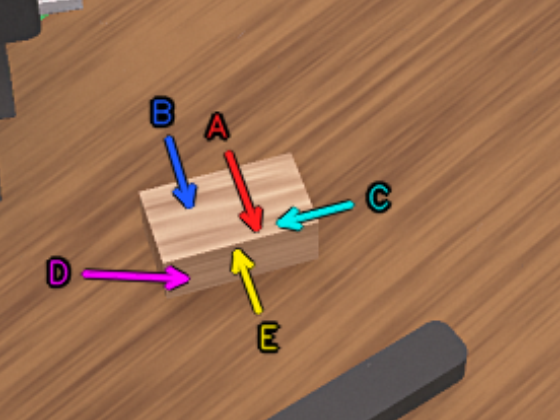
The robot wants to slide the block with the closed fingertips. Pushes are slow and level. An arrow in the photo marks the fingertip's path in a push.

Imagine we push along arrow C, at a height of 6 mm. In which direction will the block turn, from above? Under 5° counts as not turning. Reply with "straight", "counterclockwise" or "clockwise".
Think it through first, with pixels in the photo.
The push goes from [350, 204] to [281, 222].
In the photo, it goes mostly left.
The center of mass is at [229, 225]. Projected to the push's height, it's at [229, 236].
The push's line passes through the center of mass.
Pushing left, through the center of mass, slides it with almost no turn.
Answer: straight
